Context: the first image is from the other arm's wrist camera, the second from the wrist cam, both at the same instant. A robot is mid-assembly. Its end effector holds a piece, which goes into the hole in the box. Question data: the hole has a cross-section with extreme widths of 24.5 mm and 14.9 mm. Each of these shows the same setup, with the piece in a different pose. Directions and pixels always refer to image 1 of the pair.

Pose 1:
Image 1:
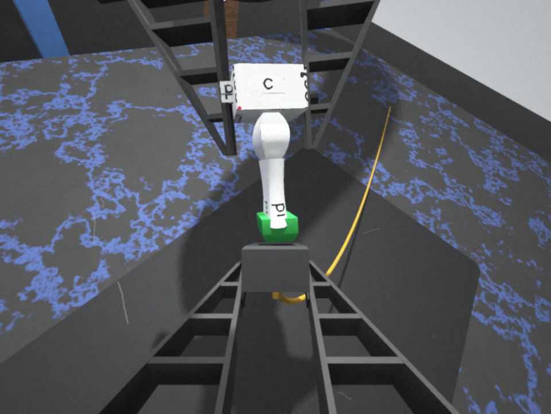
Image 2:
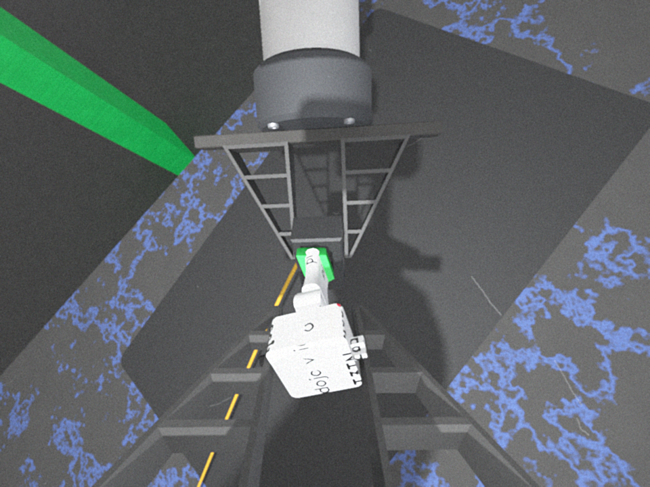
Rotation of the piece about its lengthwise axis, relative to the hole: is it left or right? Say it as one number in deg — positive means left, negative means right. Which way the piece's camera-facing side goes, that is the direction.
-12
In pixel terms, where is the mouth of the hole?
[276, 244]
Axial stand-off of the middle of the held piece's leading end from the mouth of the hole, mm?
3 mm

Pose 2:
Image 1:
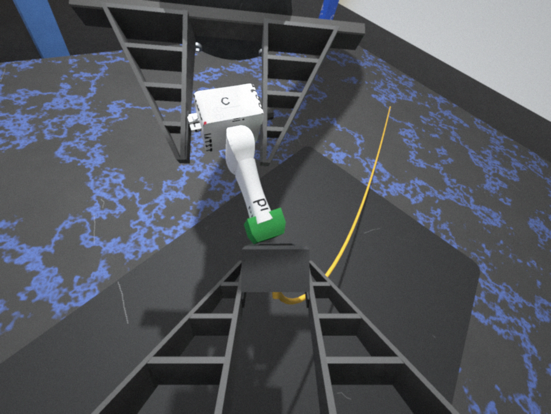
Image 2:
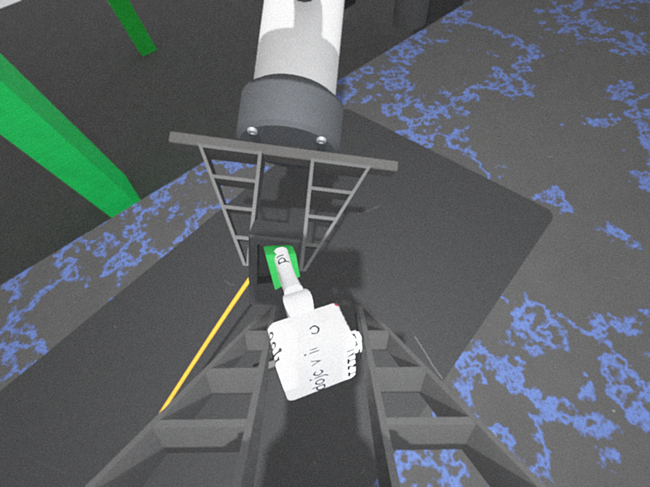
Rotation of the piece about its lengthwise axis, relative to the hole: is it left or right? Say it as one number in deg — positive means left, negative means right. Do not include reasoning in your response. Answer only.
-13
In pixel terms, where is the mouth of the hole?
[276, 244]
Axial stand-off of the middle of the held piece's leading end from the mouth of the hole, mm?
2 mm

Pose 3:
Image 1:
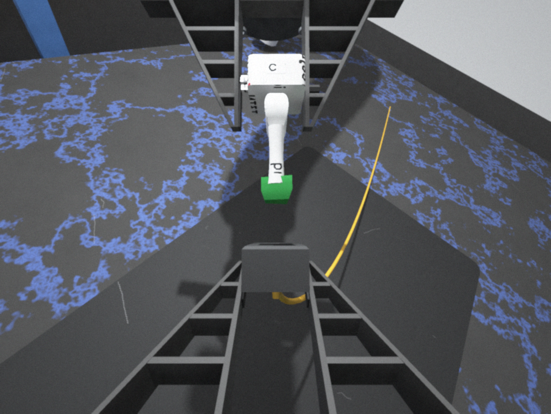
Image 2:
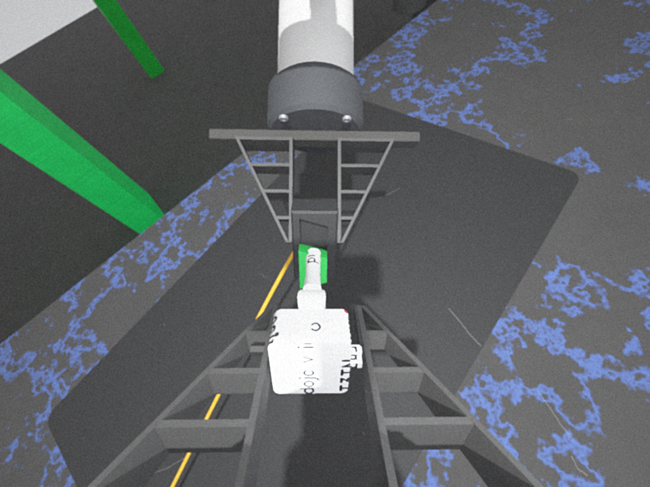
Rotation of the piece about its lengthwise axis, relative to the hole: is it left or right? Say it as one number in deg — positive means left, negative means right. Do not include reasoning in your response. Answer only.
0
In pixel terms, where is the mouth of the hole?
[276, 244]
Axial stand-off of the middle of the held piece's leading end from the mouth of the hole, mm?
18 mm

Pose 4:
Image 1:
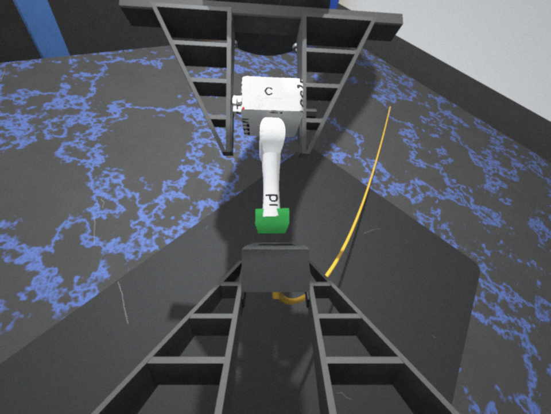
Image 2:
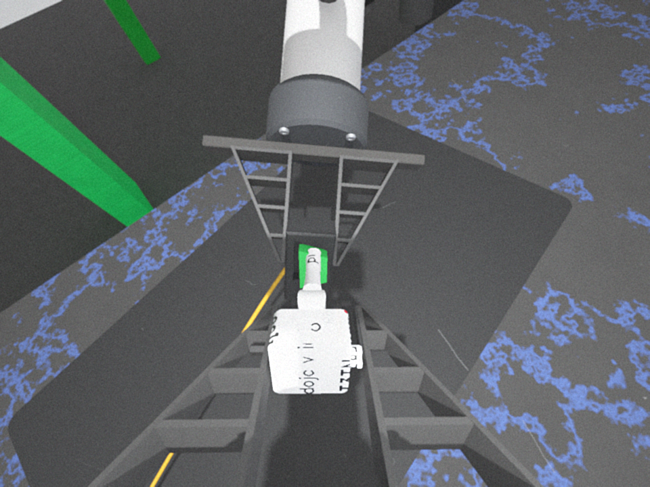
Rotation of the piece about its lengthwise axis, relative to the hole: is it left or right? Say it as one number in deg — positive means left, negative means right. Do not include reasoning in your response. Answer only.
-4
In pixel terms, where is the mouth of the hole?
[276, 244]
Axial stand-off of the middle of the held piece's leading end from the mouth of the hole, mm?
5 mm

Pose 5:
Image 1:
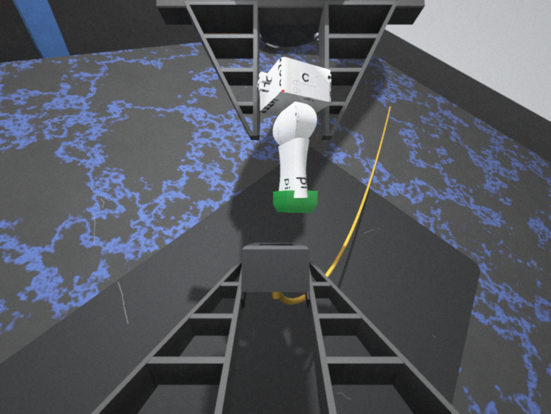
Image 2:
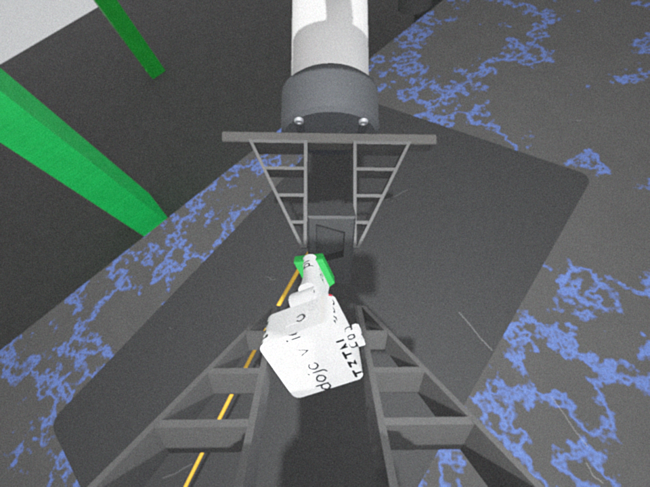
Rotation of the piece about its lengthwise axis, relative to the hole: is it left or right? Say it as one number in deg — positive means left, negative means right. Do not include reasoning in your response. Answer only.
-25
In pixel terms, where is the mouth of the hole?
[276, 244]
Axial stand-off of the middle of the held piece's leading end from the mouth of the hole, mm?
14 mm

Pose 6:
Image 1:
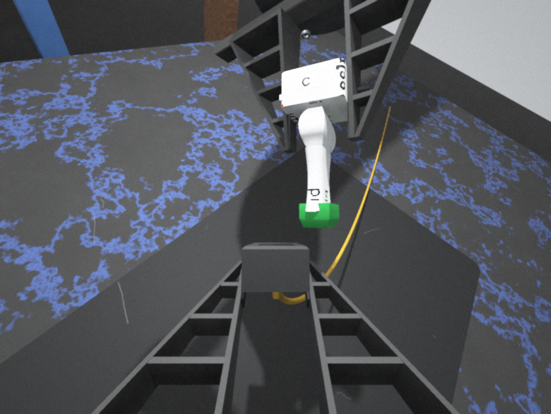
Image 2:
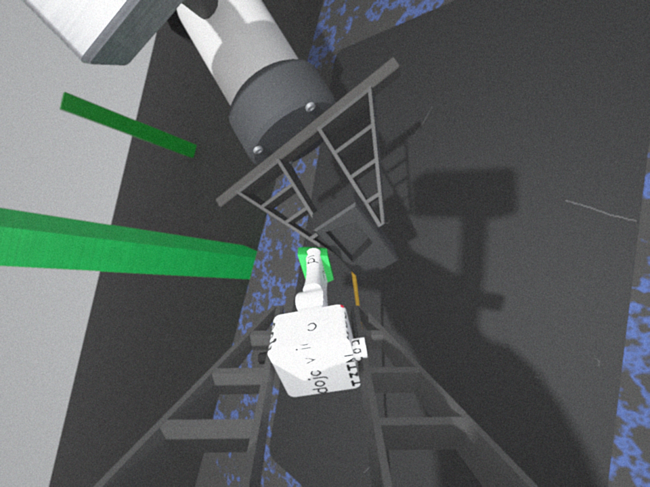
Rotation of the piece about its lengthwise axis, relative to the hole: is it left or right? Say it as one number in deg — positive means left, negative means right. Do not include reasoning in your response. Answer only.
+24
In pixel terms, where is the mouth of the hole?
[276, 244]
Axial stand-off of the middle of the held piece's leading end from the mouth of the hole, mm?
7 mm
